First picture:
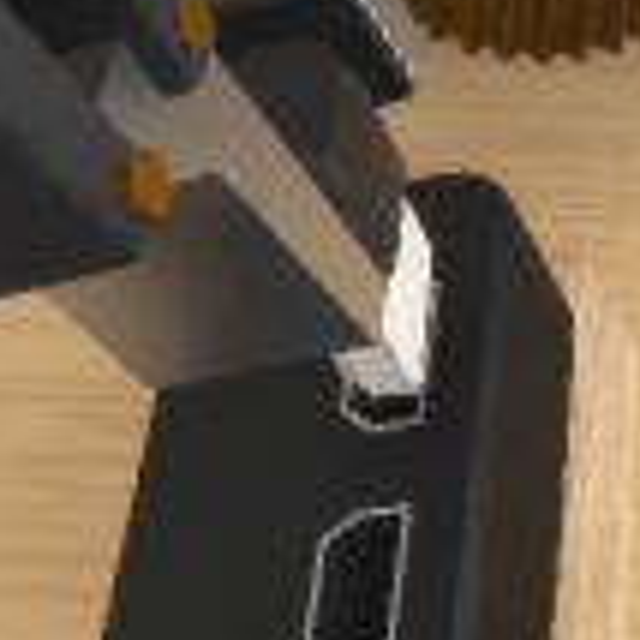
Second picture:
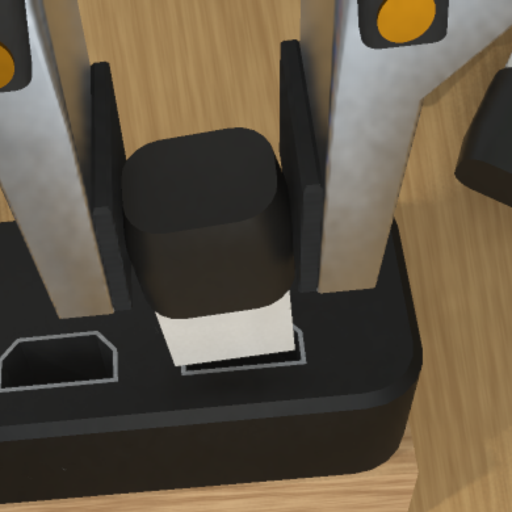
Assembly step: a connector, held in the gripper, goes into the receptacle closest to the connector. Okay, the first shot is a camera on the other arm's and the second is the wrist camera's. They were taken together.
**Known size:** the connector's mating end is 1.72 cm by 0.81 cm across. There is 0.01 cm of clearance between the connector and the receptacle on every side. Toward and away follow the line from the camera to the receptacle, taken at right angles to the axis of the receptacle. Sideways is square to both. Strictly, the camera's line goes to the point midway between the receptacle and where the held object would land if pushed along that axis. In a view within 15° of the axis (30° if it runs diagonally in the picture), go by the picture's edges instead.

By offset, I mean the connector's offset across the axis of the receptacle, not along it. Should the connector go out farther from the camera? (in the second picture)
Yes
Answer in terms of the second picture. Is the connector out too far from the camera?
No
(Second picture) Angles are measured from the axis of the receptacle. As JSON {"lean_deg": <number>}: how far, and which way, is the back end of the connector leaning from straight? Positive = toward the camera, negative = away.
{"lean_deg": 7}
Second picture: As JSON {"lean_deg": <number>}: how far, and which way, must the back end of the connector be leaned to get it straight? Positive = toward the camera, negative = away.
{"lean_deg": -7}
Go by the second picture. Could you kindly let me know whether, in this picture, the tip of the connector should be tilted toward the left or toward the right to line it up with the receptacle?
The tip should be tilted toward the left.
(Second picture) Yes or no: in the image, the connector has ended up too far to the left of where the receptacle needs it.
Yes
